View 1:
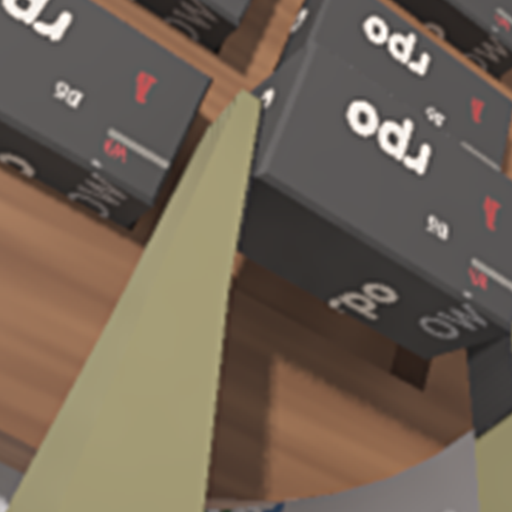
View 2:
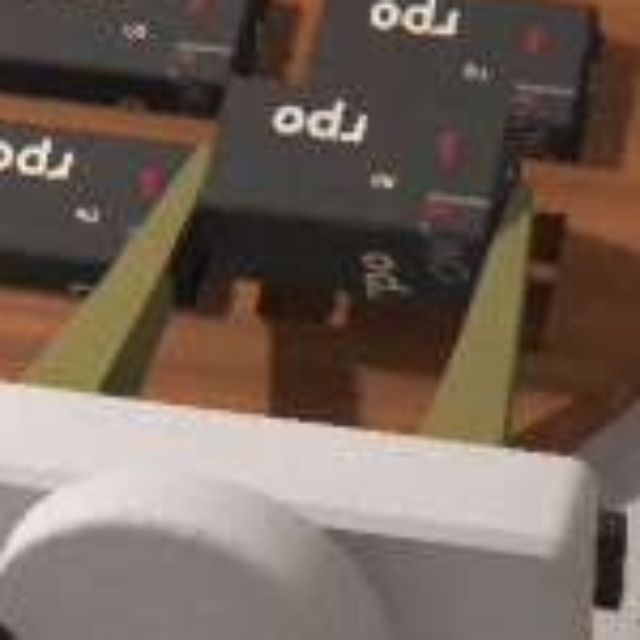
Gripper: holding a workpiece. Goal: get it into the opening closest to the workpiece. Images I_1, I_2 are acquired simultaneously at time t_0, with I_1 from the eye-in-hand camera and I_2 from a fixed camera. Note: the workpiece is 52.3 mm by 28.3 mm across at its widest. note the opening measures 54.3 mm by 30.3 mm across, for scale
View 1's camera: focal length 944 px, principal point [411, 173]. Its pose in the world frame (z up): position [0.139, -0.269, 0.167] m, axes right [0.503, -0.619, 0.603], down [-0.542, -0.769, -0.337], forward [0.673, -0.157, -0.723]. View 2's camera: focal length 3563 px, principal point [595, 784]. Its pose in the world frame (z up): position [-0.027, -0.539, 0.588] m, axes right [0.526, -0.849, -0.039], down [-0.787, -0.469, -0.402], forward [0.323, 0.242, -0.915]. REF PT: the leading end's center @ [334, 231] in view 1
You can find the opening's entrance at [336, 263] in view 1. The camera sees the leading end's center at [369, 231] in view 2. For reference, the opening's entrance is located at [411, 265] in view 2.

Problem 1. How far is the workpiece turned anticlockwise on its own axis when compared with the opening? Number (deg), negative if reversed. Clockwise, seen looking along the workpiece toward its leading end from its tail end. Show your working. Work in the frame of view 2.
Across its leading end, its midline runs from [236, 215] to [504, 248]
Matched to the opening, that would run from [236, 215] to [504, 248]
So it's rolled about 0°
=> 0
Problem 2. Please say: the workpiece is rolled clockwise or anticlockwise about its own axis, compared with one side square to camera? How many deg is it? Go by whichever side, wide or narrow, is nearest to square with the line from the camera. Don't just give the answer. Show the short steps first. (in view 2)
Across its leading end, its midline runs from [236, 215] to [504, 248]
Square to the camera, that would run from [234, 255] to [504, 208]
So it's rolled about 20° clockwise
=> 20 deg clockwise
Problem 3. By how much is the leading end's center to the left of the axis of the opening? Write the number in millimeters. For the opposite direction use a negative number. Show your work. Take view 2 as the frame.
Leading end at [369, 231], opening at [411, 265]
Gap along the axis ≈ 9.6 mm
Pushed straight in, it lands at [374, 259]
Its miss has a component of 35.6 px to the left
Scale that way ≈ 5.35 px/mm
Offset = 35.6 / 5.35 = 6.7 mm
=> 6.7
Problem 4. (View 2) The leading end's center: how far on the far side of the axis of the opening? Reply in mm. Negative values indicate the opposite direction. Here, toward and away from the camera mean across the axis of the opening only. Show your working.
View 2: leading end at [369, 231], opening at [411, 265]
View 1: leading end at [334, 231], opening at [336, 263]
Let g be the gap along the axis, d the offset away from view 2's camera, and s the offset to the right in view 2
s ≈ -6.7 mm
In view 2 it looks 7.2 mm out along the axis: 0.54 g + 0.84 d + 0.01 s = 7.2
In view 1 it looks -5.6 mm across the axis (down is positive): -0.85 d + 0.52 s = -5.6
Solving: g = 9.6 mm, d = 2.5 mm
=> 2.5
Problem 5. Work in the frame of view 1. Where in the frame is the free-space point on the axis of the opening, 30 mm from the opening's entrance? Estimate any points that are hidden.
[431, 217]
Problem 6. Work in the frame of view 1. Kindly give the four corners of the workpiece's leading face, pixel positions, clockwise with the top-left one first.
[244, 104], [450, 237], [421, 354], [191, 223]
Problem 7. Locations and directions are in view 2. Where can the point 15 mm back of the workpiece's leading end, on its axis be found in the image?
[361, 186]
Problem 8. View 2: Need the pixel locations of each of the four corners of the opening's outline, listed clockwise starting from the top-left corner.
[286, 179], [568, 214], [540, 352], [253, 315]
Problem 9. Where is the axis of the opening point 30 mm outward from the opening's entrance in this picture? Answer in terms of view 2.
[397, 175]
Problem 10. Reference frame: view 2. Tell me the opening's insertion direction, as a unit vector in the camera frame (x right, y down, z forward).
[0.04, 0.40, 0.91]
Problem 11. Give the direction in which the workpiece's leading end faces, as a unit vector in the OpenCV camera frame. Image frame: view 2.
[0.04, 0.40, 0.91]
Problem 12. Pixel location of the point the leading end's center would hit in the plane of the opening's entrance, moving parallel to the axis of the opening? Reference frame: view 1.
[307, 245]
